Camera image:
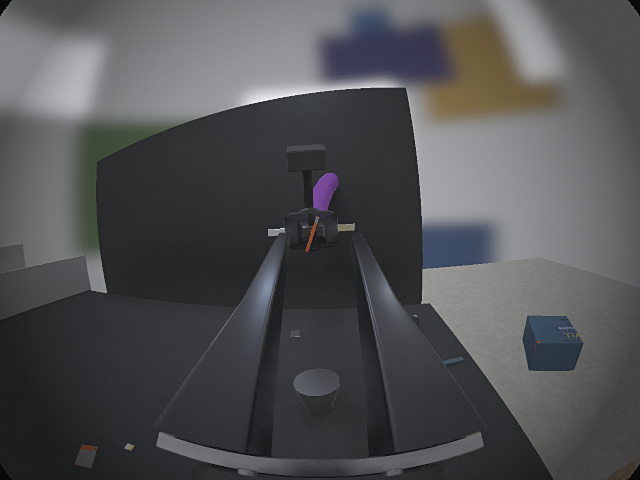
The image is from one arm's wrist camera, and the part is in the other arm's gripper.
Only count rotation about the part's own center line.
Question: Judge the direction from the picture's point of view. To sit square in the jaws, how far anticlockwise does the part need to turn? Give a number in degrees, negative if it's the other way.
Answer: 22
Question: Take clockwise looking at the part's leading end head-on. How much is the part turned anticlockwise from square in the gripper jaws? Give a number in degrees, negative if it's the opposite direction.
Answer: -22
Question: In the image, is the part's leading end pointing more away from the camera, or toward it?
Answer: Toward
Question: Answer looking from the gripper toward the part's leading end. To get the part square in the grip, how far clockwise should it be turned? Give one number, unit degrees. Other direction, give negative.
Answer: 22
